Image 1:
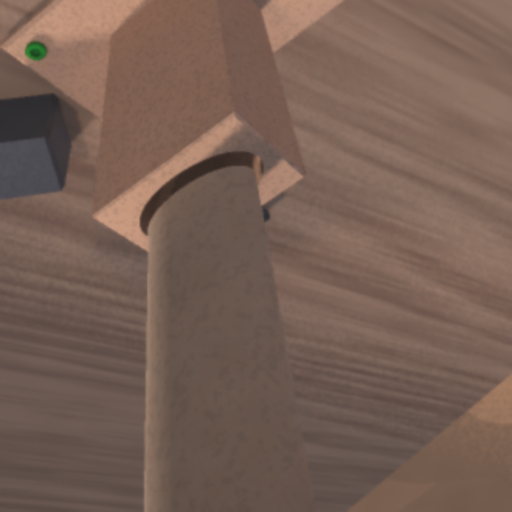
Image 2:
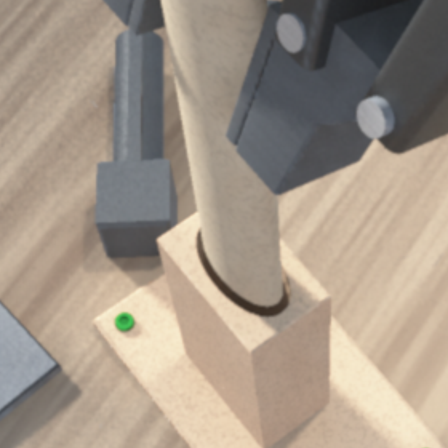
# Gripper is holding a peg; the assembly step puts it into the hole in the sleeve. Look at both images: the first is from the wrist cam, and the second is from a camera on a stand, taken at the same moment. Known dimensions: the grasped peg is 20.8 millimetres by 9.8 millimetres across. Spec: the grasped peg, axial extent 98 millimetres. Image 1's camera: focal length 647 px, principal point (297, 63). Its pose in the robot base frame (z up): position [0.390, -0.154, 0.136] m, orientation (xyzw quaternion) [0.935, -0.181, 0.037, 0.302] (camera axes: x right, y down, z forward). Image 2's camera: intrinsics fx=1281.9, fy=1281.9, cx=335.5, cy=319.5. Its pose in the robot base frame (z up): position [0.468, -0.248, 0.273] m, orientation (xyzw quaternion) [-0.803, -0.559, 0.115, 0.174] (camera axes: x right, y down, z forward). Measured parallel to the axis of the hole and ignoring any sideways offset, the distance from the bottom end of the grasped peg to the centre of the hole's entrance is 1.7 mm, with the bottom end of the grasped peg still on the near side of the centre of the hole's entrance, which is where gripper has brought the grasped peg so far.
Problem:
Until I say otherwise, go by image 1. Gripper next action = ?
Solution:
It's lined up and straight, so push it straight in.
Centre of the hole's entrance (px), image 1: (201, 197)
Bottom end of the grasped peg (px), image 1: (201, 204)
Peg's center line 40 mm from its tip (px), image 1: (222, 474)
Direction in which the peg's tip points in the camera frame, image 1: [-0.18, -0.55, 0.82]
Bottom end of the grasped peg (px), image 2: (242, 263)
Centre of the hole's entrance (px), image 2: (243, 267)
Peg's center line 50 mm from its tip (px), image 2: (224, 111)
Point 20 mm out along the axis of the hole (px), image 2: (236, 215)
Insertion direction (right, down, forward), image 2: [-0.01, 0.41, 0.91]
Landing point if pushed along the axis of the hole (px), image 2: (242, 267)
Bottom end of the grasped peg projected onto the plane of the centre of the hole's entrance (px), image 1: (201, 197)
